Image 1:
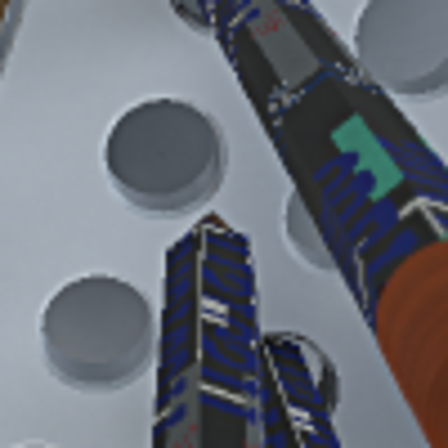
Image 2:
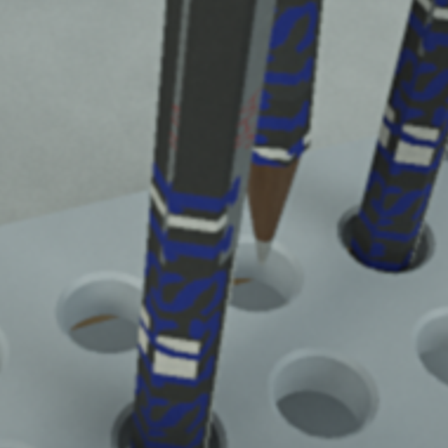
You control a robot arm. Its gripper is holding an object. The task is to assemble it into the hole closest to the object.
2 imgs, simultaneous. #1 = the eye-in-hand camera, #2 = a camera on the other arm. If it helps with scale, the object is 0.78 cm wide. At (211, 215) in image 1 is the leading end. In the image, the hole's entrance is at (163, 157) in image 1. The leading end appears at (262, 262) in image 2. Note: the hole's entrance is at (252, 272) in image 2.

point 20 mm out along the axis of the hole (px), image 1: (179, 210)
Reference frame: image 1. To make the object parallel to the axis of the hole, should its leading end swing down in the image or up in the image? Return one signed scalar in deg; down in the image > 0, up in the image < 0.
0.3
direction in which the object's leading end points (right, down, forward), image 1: [0.09, -0.25, 0.96]
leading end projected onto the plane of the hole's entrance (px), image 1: (204, 195)
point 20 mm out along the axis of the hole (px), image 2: (274, 146)
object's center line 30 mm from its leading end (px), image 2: (279, 31)
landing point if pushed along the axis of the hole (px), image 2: (254, 307)
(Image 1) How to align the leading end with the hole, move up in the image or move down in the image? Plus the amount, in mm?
up, 3.5 mm
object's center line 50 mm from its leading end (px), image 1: (210, 397)
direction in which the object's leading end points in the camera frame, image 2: [0.00, 0.76, 0.65]
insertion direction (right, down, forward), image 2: [-0.06, 0.72, 0.69]
